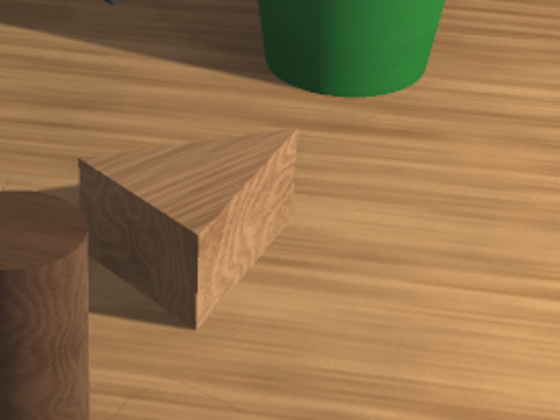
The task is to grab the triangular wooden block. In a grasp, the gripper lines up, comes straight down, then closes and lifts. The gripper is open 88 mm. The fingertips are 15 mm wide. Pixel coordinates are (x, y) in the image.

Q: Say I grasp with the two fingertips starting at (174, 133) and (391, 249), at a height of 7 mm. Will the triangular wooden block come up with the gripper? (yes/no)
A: yes
